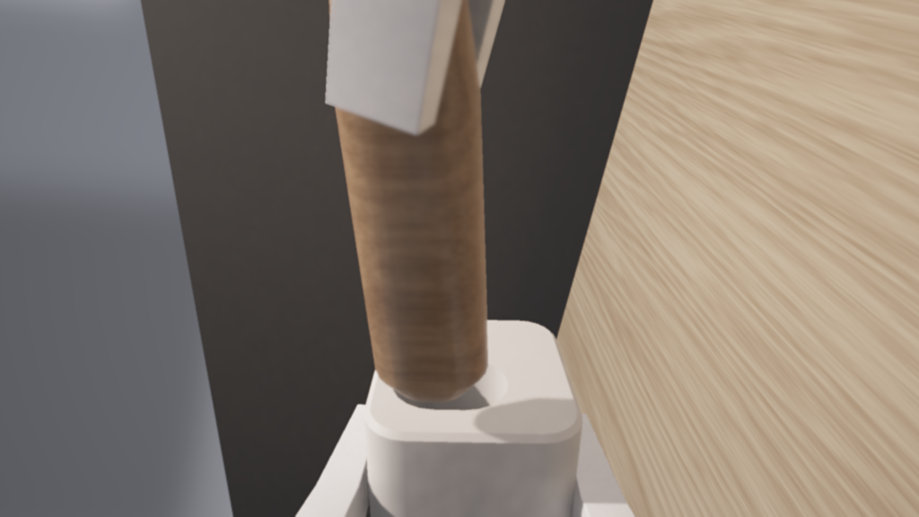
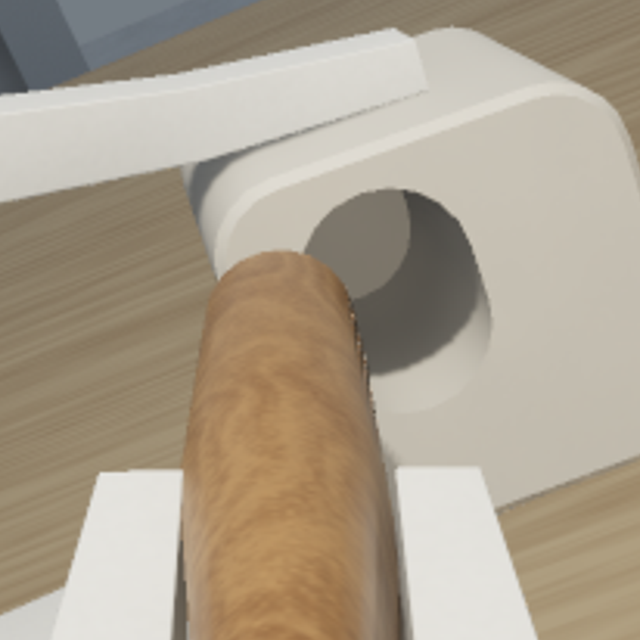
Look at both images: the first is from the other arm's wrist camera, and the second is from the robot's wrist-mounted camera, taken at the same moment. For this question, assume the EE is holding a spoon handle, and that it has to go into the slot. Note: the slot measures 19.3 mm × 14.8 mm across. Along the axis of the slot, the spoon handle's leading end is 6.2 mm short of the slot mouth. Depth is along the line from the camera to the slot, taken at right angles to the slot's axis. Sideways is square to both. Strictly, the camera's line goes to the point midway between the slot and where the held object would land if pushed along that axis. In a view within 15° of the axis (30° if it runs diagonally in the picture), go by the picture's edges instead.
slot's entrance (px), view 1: [449, 382]
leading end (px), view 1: [433, 385]
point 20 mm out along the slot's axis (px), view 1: [450, 271]
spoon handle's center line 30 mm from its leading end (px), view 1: [416, 190]
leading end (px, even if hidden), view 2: [286, 338]
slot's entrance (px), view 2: [396, 301]
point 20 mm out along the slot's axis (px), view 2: [448, 375]
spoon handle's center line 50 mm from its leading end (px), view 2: [290, 593]
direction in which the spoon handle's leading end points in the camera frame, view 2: [0.02, -0.06, 1.00]
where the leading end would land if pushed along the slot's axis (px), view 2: [277, 317]
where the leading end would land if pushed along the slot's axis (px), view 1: [434, 419]

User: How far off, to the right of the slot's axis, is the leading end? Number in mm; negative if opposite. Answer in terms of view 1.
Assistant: -2

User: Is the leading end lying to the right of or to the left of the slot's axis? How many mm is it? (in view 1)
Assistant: left, 2 mm

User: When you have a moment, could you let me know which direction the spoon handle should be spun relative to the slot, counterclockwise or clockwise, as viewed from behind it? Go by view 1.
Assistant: Counterclockwise

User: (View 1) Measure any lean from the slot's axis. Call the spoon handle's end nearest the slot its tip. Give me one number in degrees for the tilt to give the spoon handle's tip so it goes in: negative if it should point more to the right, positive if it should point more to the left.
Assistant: +4°

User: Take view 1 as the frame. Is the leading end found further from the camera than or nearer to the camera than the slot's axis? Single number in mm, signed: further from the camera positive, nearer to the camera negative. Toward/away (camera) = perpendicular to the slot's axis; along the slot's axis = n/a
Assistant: -10

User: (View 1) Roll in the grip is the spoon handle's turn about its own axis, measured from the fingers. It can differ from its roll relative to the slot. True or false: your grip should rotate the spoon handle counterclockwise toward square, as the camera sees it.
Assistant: False

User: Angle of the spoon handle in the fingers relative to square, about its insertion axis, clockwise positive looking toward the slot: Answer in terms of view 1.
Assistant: -12°

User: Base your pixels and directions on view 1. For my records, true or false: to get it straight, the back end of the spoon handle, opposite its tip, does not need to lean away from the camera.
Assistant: False

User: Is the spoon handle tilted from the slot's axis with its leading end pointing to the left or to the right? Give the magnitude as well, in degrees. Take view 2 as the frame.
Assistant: right, 5 deg

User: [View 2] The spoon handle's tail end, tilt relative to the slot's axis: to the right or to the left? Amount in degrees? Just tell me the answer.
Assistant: left, 5 deg

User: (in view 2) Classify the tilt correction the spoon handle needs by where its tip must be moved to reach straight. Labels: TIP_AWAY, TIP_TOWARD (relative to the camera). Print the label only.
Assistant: TIP_TOWARD

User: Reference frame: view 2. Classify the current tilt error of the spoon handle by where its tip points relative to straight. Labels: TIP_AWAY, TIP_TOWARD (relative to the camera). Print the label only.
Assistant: TIP_AWAY
